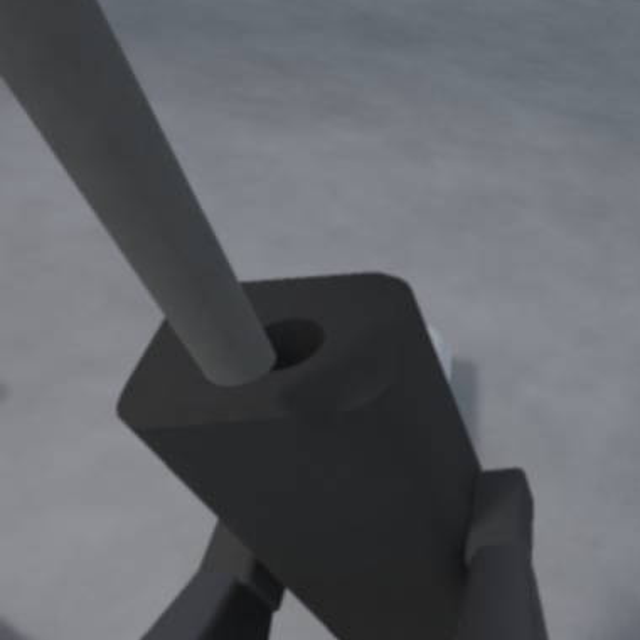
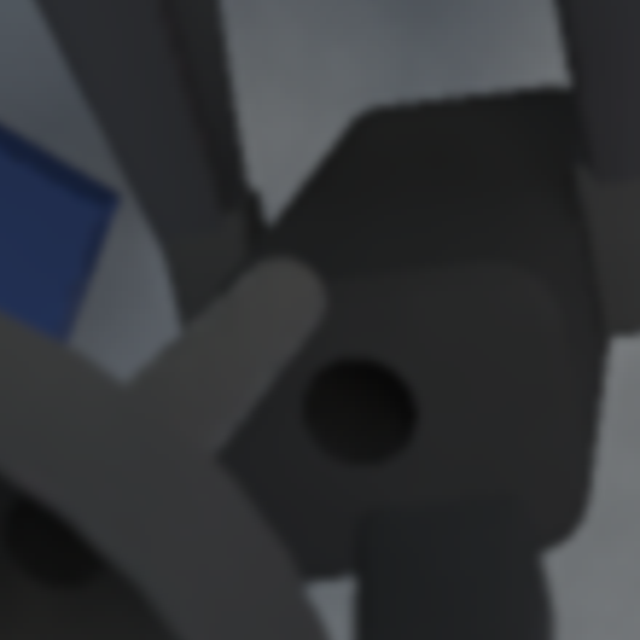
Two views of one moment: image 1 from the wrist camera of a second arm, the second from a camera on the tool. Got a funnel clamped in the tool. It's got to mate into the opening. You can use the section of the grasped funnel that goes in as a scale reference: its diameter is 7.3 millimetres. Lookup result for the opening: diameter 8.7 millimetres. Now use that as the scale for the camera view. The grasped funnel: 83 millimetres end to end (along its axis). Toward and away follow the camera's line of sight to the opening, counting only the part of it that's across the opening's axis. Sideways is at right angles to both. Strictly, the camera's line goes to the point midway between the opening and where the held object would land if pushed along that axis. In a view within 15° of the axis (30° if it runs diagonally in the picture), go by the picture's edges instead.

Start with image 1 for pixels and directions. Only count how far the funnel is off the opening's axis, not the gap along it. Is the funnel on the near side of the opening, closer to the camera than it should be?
Yes
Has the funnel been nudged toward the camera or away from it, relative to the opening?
Toward it
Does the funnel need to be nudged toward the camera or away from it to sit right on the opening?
Away from it
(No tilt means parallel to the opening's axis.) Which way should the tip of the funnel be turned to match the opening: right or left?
Right
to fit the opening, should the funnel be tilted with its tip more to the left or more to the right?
right
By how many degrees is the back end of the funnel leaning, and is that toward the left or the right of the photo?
4°, toward the right.
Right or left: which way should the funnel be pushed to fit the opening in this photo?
It should be pushed to the right.
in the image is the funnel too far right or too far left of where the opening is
too far left
